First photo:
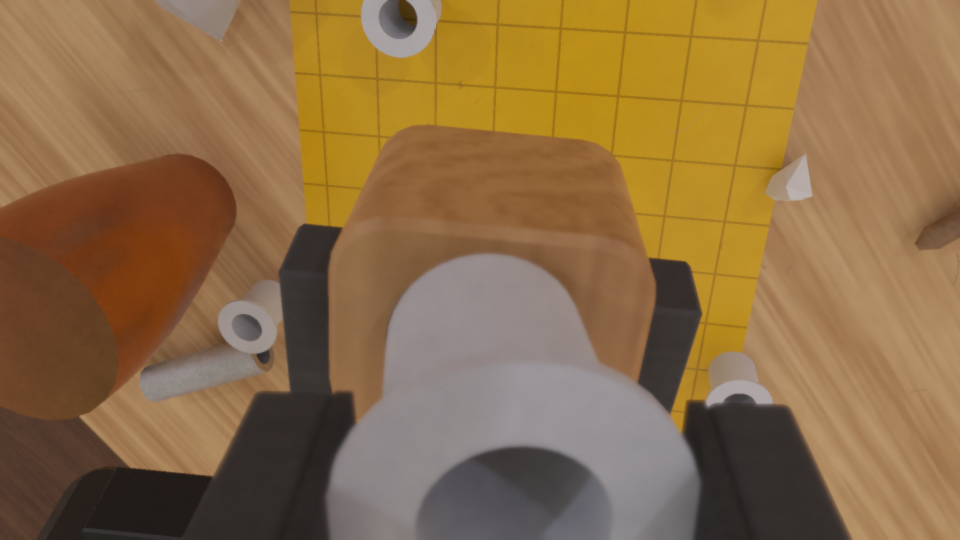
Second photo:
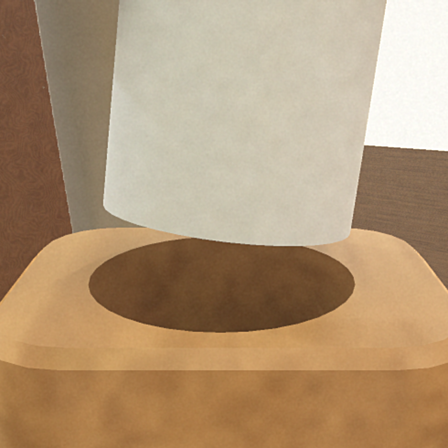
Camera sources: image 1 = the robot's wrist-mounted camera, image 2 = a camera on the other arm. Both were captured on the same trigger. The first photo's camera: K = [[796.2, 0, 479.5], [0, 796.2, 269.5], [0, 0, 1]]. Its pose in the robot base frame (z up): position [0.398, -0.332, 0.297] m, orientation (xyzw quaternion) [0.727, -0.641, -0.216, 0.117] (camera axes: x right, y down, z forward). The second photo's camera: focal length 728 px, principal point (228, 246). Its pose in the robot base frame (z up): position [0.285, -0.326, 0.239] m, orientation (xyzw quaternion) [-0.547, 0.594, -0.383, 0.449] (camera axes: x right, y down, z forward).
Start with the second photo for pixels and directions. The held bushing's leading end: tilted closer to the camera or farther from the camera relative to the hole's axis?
closer
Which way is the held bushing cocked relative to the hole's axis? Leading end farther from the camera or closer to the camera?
closer
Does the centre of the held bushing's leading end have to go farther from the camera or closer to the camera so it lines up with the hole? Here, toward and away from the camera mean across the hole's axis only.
closer
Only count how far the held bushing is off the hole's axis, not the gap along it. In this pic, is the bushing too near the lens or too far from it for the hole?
Too far
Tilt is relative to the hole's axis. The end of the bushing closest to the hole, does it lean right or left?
It leans left.
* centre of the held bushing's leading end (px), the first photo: (484, 344)
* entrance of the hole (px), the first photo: (480, 347)
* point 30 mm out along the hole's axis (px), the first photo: (462, 538)
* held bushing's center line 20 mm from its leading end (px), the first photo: (501, 450)
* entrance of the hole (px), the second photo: (221, 276)
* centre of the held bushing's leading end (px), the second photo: (227, 215)
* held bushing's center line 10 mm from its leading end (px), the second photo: (240, 103)
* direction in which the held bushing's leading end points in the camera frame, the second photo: [-0.12, 0.97, 0.22]
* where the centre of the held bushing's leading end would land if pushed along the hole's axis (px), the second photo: (227, 262)
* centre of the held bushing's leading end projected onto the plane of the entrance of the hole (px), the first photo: (486, 323)
